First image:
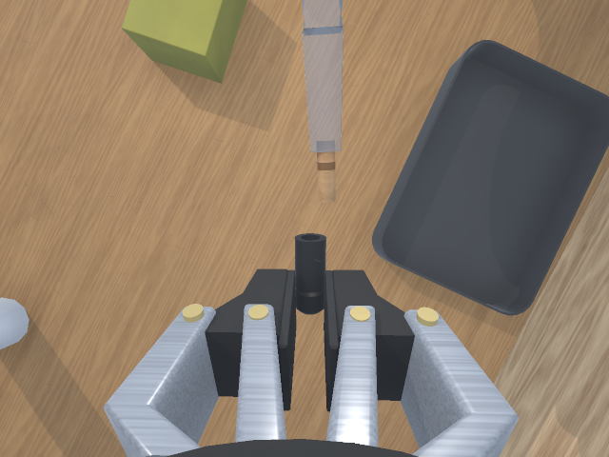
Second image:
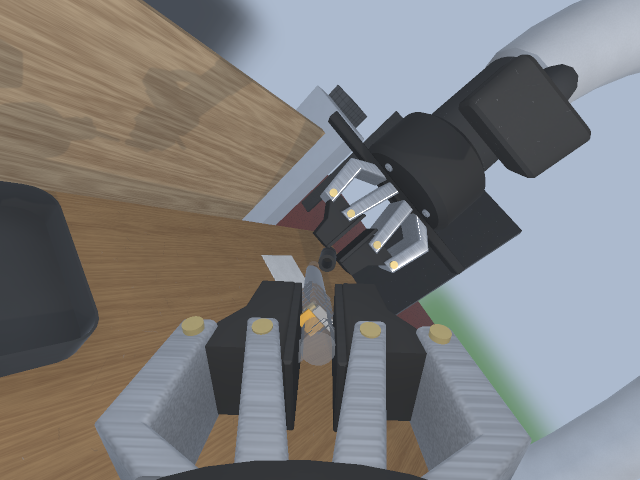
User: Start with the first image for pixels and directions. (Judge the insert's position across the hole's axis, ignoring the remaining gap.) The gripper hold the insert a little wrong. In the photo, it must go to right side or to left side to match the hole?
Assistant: Left side

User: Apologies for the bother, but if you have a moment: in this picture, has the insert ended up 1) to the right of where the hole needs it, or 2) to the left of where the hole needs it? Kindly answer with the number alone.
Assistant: 1

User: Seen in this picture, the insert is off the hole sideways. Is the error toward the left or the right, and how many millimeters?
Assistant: Toward the right, 4.9 mm

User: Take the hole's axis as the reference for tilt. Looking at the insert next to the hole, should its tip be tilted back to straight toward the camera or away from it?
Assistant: Its tip should be tilted back toward the camera.

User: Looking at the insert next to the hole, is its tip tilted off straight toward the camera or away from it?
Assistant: Its tip is tilted off away from the camera.

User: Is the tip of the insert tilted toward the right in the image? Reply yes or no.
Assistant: yes

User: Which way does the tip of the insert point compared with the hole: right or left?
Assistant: Right

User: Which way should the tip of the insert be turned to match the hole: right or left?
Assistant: Left

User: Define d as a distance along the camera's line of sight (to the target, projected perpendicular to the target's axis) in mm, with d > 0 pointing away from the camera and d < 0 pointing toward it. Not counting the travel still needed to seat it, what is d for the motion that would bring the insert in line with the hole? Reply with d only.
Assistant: -4.0
